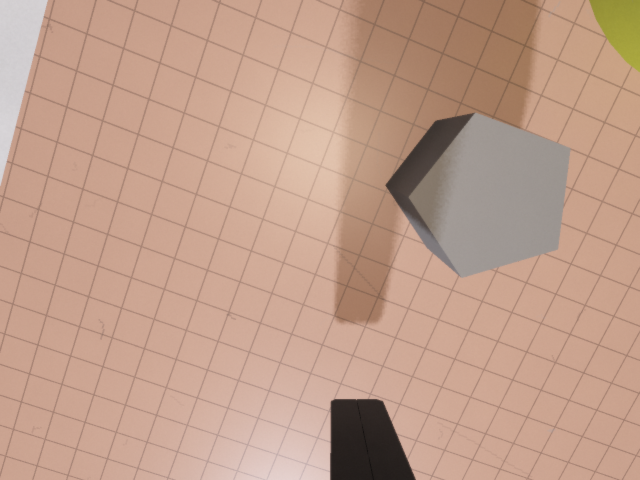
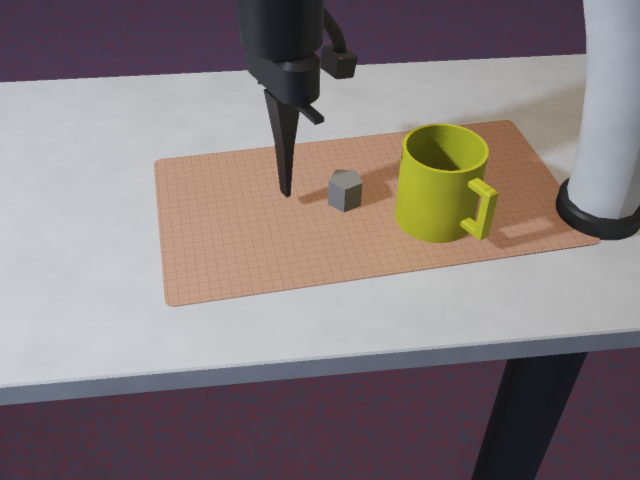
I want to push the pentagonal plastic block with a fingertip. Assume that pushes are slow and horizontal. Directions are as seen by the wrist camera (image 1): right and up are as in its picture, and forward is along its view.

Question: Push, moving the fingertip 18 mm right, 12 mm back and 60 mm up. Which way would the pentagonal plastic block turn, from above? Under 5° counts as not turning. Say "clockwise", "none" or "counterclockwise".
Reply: clockwise
